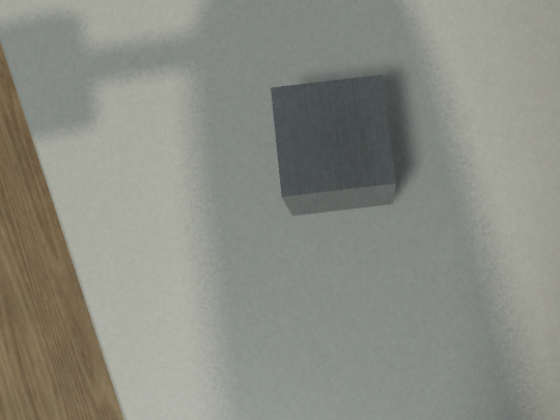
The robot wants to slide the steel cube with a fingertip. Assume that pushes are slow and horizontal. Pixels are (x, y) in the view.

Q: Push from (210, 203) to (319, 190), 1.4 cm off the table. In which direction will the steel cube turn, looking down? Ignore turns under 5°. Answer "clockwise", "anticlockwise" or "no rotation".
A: anticlockwise
